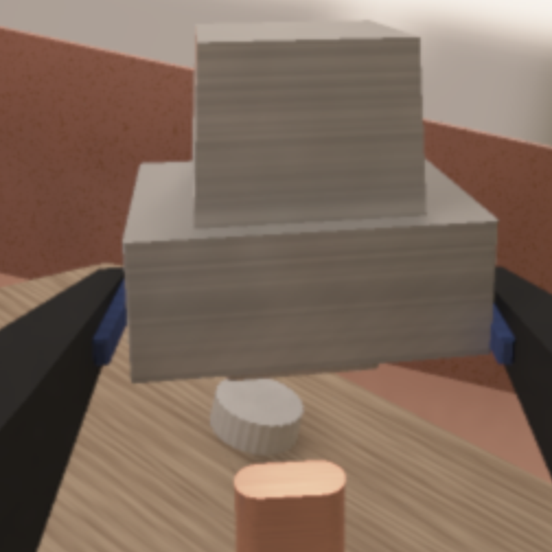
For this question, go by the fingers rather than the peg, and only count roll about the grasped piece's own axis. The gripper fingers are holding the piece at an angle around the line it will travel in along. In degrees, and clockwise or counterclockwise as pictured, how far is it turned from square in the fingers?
8 degrees, counterclockwise
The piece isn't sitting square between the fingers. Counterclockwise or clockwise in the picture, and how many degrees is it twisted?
Counterclockwise, 8°
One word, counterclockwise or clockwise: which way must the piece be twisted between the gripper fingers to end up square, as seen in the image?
clockwise
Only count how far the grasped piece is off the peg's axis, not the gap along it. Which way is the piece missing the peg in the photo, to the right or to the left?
It's missing it to the right.
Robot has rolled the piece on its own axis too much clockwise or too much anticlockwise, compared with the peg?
anticlockwise
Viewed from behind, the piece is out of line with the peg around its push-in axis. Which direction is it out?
Counterclockwise
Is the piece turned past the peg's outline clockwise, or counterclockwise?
counterclockwise
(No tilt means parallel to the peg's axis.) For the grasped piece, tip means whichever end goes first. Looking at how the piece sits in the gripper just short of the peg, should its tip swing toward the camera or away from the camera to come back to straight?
Its tip should swing 4° toward the camera.
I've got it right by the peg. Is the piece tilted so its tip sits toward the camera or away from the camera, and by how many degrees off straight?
Tip away from the camera, 4°
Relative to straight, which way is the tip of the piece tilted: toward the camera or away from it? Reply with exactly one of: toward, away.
away
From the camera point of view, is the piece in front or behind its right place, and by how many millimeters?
In front, 3 mm
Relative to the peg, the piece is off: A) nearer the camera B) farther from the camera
A
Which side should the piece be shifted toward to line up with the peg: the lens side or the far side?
the far side
